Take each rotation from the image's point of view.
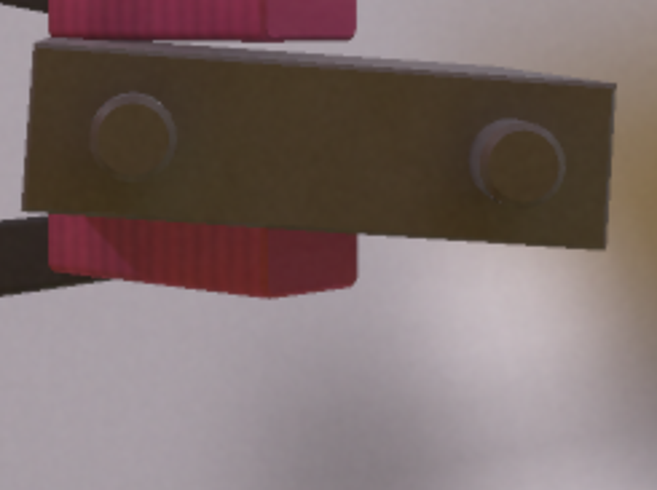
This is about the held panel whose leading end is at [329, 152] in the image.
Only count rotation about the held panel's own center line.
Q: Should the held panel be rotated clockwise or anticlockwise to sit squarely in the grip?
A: Anticlockwise
